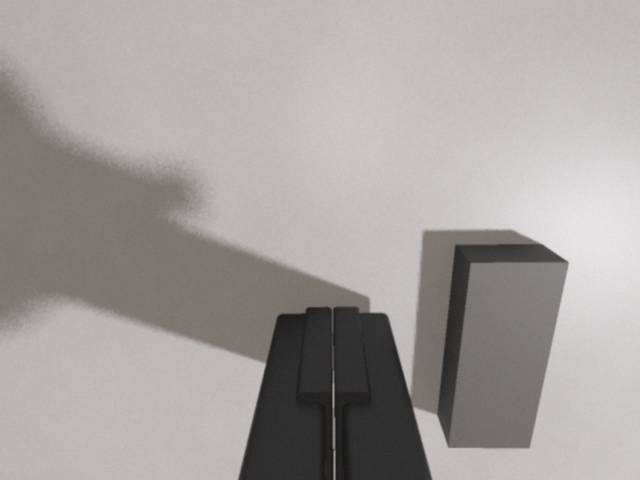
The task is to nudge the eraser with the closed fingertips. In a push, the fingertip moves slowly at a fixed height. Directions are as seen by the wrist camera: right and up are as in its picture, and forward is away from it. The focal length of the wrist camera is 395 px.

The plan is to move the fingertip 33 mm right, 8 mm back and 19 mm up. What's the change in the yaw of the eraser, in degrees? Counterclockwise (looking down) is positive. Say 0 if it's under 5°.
-33
